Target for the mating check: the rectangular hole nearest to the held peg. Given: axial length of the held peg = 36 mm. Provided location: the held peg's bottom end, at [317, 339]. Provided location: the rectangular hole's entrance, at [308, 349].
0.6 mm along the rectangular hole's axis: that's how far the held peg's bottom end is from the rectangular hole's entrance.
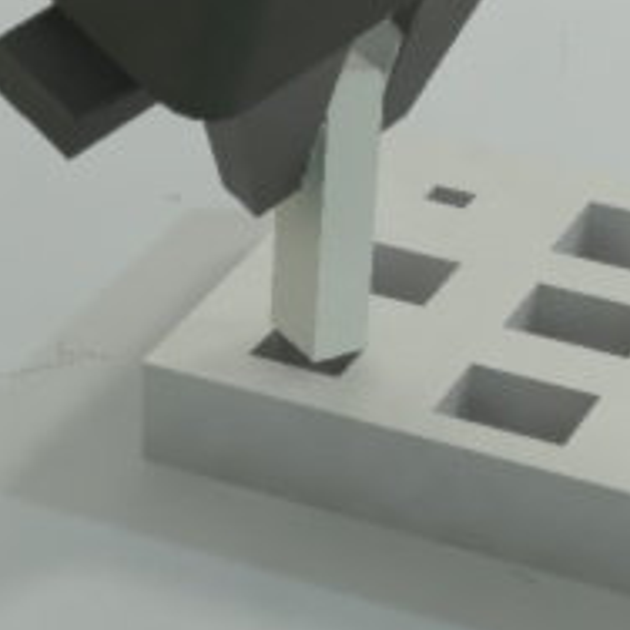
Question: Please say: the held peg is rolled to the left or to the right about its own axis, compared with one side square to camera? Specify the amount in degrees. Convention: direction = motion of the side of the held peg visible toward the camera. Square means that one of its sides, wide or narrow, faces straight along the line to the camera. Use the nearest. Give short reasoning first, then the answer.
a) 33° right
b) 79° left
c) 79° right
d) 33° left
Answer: Across its tip, its midline runs from [295, 344] to [339, 333]
Square to the camera, that would run from [291, 337] to [343, 340]
So it's rolled about 33° to the right
So: a
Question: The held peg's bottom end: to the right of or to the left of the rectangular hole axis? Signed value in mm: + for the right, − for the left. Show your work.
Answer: Tip at [317, 339], rectangular hole at [308, 349]
Gap along the axis ≈ 0.6 mm
Pushed straight in, it lands at [317, 343]
Its miss has a component of 8.5 px to the right
Scale that way ≈ 8.72 px/mm
Offset = 8.5 / 8.72 = 1.0 mm
So: 1.0
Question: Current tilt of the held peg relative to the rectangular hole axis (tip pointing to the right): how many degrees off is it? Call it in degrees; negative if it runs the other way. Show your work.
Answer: Tip at [317, 339]
20 mm back along its center line: [326, 183]
If it were straight, that would be at [321, 185]
The difference has a component of 4.9 px to the right
At about 8.91 px/mm, that's 4.9 / 8.91 = 0.5 mm
Its top leans asin(0.5 / 20) = 1° that way, so its tip points to the left
So: -1
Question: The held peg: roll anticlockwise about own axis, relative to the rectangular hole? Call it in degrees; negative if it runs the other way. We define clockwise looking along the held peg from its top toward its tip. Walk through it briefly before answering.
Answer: Across its tip, its midline runs from [295, 344] to [339, 333]
Matched to the rectangular hole, that would run from [306, 350] to [328, 327]
So it's rolled about 34° clockwise
So: -34
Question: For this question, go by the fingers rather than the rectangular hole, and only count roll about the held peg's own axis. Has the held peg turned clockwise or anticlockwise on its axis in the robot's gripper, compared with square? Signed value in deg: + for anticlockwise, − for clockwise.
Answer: -14
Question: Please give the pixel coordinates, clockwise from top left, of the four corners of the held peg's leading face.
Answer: [275, 327], [319, 316], [359, 350], [315, 362]
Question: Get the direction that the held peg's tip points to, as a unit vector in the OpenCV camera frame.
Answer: [-0.06, 0.91, 0.42]
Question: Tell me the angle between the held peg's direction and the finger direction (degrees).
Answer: 28°
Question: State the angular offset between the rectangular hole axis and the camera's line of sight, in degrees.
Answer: 59°
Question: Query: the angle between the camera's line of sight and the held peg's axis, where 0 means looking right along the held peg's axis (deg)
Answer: 60°
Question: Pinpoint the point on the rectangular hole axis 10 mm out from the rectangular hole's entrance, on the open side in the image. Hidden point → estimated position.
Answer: [310, 273]
